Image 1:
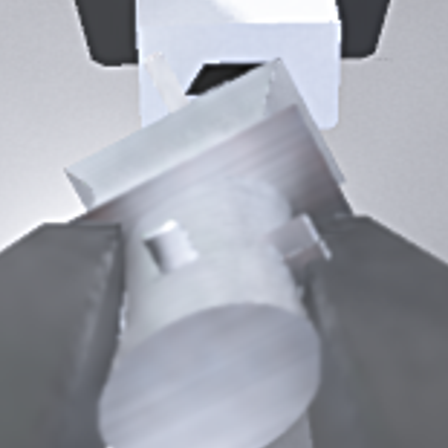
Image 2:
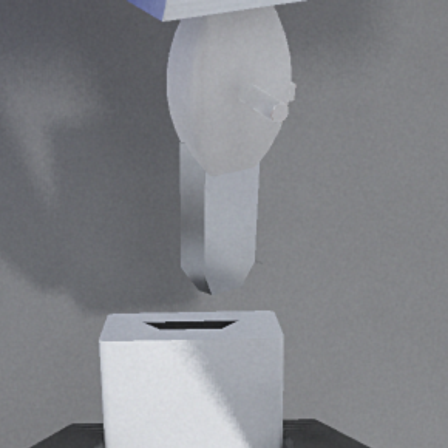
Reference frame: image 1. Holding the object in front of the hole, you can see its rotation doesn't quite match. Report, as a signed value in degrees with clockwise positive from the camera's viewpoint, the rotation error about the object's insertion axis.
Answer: -27 degrees
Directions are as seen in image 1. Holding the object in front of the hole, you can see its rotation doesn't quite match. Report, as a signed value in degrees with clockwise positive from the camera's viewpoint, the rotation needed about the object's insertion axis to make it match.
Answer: +27 degrees
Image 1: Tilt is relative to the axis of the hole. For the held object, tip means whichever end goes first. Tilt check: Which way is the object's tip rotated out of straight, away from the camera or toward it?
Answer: The tip is rotated 20° away from the camera.
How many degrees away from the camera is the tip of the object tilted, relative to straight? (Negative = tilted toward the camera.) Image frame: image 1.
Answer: 20°
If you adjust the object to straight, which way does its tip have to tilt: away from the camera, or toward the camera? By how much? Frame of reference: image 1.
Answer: Toward the camera, 20 degrees
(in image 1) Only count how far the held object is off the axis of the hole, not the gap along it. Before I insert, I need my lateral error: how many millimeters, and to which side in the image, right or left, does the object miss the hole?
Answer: 3.9 mm, left
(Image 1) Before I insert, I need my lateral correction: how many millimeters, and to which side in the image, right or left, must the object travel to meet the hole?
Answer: 3.9 mm, right
